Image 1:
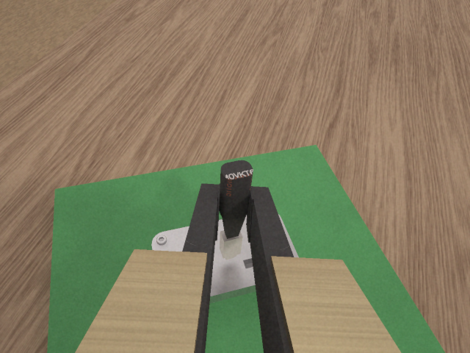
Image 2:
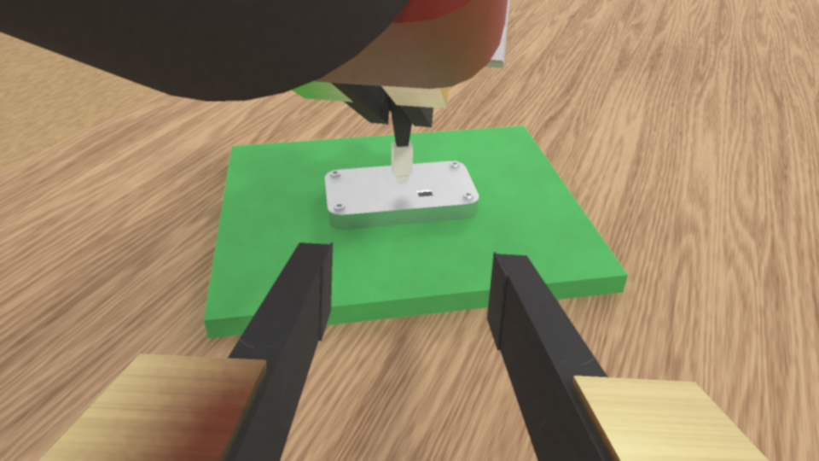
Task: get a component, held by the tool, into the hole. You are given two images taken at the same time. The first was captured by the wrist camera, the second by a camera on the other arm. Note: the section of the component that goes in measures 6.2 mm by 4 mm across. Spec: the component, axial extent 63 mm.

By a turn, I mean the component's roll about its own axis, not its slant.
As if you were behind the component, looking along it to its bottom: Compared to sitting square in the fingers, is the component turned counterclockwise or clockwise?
Counterclockwise

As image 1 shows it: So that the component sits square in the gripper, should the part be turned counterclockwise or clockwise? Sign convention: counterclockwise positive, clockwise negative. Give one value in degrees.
-20

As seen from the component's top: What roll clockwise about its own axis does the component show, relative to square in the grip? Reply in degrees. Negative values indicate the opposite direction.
-20

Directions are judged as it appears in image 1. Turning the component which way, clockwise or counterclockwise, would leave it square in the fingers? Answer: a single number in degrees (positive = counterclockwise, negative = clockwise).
-20

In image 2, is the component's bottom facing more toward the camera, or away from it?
Away

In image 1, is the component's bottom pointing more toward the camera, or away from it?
Away
